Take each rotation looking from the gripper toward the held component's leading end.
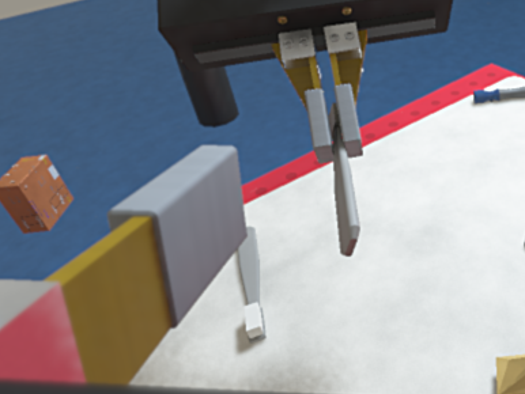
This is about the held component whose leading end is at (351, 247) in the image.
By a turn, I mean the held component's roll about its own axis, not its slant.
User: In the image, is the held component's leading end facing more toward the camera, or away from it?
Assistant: Toward
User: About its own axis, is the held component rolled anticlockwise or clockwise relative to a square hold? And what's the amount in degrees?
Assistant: Anticlockwise, 25°
